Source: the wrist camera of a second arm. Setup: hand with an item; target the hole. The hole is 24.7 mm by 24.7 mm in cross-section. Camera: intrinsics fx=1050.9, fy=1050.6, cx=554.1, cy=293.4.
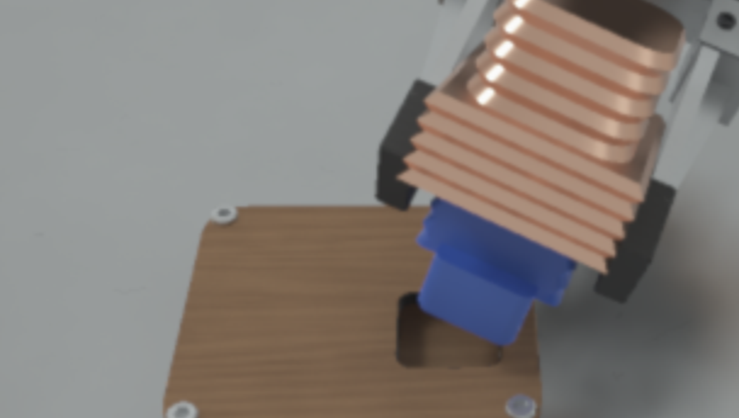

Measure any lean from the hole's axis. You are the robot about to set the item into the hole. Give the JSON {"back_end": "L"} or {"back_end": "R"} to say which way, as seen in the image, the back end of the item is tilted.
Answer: {"back_end": "R"}
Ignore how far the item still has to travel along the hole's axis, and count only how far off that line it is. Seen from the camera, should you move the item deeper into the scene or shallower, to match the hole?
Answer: Deeper
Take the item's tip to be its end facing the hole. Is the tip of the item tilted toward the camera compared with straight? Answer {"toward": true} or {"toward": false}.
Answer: {"toward": true}
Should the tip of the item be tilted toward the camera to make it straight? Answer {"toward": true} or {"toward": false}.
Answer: {"toward": false}
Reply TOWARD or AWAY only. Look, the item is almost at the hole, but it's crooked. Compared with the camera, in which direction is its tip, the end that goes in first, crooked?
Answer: TOWARD
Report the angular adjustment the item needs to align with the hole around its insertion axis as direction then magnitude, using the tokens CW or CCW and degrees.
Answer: CCW 19
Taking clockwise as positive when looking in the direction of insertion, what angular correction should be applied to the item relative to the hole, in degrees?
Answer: -19°
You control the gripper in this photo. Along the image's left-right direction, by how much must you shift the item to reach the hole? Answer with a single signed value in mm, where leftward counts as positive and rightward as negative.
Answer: +6.3 mm
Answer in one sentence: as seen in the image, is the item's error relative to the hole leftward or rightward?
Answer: Its error is rightward.
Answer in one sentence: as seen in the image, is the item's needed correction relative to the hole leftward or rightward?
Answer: Its needed correction is leftward.
